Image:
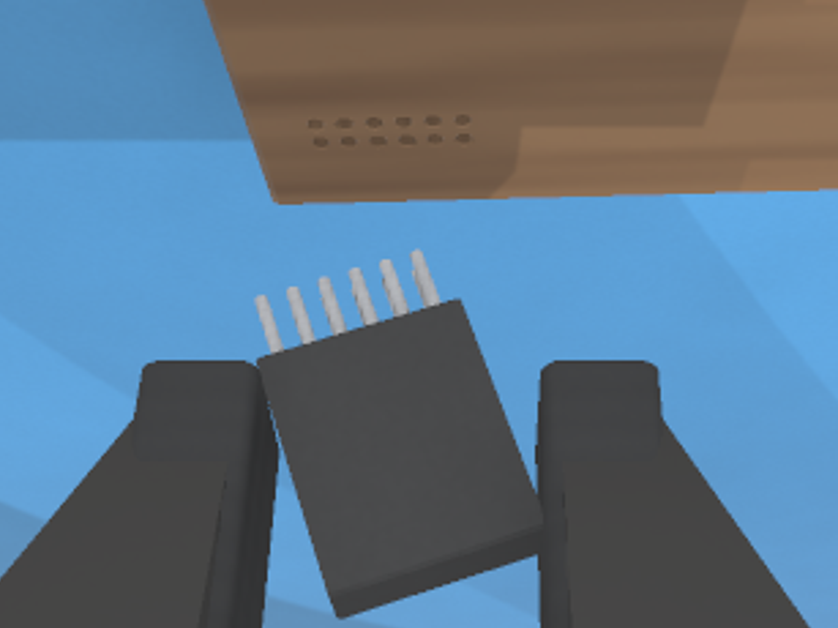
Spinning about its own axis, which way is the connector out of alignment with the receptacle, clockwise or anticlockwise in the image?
It's out clockwise.
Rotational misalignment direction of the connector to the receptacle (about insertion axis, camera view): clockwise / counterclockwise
clockwise
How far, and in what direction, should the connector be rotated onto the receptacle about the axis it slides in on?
3 degrees counterclockwise
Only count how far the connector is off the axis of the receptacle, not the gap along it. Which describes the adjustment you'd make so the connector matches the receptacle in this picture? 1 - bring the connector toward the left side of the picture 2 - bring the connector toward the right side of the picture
2
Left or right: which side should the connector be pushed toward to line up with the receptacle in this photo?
right
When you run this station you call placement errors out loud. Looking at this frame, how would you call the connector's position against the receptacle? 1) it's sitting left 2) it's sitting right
1
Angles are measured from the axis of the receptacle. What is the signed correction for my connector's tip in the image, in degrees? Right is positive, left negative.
19°
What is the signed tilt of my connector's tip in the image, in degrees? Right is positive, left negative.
-19°
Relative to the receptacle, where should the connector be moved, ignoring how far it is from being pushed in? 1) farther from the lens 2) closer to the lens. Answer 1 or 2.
1
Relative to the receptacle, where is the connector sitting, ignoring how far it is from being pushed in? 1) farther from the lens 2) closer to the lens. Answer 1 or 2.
2
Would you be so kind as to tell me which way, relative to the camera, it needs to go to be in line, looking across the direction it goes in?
Away from the camera
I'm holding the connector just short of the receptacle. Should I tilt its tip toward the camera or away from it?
Toward the camera.
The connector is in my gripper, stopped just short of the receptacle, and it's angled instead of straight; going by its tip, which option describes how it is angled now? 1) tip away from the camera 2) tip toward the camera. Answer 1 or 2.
1
